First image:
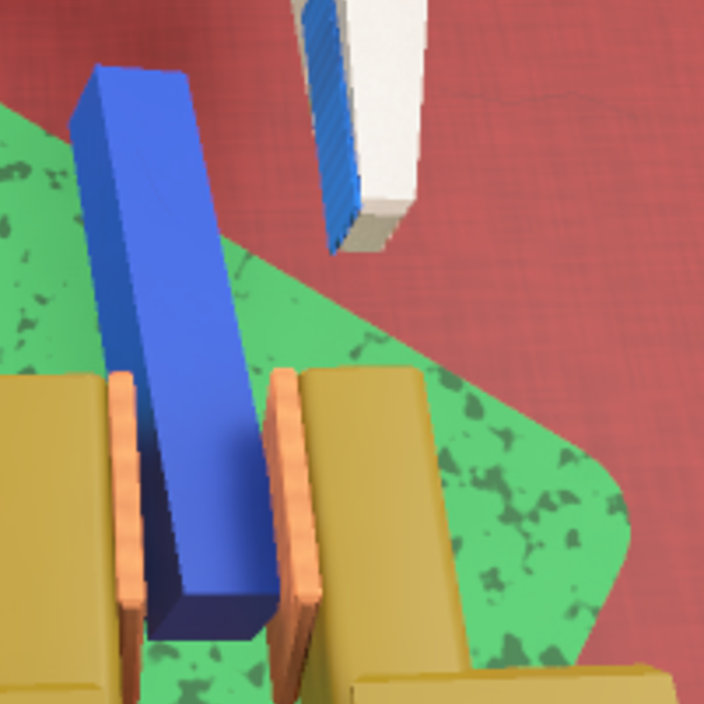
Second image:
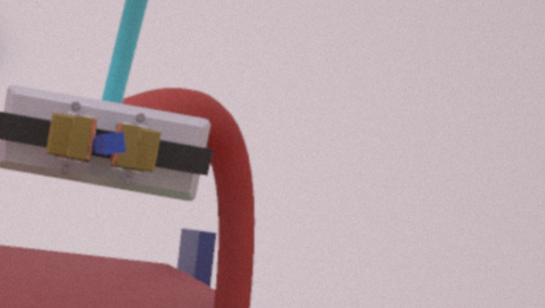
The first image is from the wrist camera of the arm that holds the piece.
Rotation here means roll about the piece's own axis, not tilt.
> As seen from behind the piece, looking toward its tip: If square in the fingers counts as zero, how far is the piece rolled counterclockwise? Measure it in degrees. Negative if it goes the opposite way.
-17
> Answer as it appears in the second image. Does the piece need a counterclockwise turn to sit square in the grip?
No
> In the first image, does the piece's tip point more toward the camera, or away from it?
Away
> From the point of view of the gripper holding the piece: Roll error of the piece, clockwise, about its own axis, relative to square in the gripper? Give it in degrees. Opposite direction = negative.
17
